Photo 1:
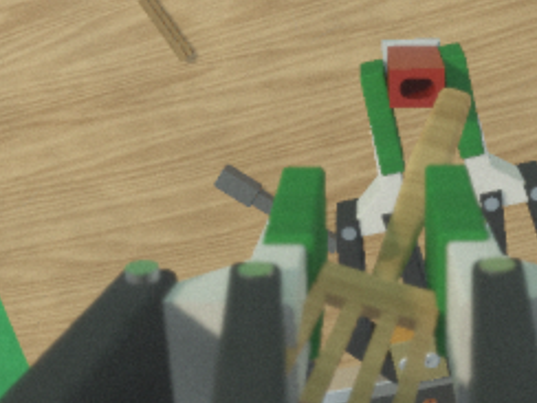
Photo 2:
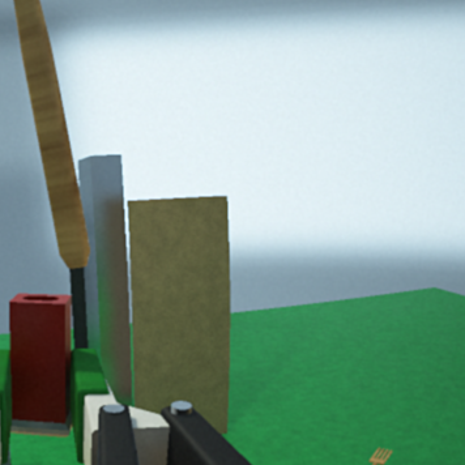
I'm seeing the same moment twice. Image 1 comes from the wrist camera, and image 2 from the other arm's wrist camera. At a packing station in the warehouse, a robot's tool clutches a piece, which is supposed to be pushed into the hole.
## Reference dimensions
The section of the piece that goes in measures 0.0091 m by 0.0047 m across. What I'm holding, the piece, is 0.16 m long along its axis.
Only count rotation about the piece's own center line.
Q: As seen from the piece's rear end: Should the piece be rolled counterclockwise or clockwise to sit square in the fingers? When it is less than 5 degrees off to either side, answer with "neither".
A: Counterclockwise

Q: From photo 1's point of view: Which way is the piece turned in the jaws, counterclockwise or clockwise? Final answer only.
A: Clockwise

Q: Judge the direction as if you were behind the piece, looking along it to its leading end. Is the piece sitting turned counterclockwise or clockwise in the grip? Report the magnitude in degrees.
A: 15 degrees clockwise
